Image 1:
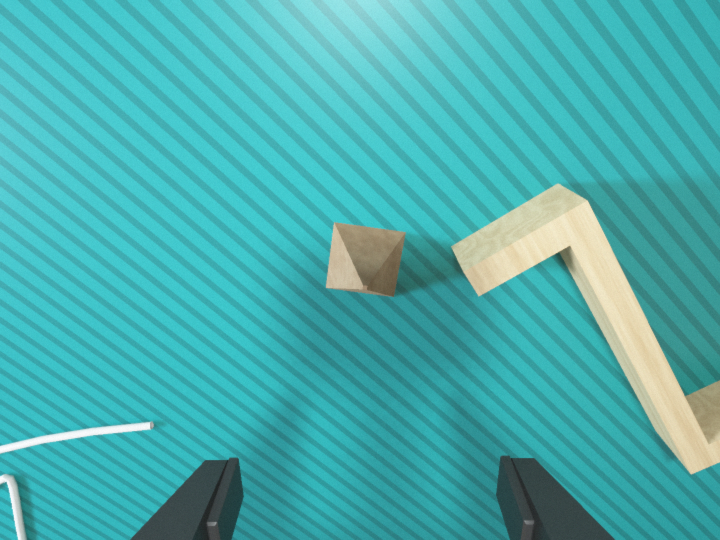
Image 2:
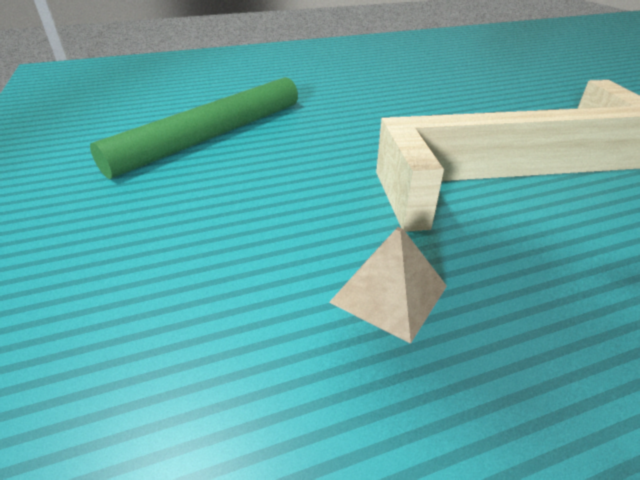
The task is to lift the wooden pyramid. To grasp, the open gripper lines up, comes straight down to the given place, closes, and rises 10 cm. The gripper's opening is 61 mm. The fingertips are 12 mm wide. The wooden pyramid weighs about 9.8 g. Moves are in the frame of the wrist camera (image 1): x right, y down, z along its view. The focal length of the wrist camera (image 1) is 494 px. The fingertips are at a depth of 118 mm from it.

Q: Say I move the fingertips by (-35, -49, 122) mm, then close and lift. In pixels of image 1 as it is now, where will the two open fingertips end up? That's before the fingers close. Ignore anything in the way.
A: (228, 270) and (354, 269)

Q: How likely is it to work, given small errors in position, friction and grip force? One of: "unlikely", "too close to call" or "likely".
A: unlikely
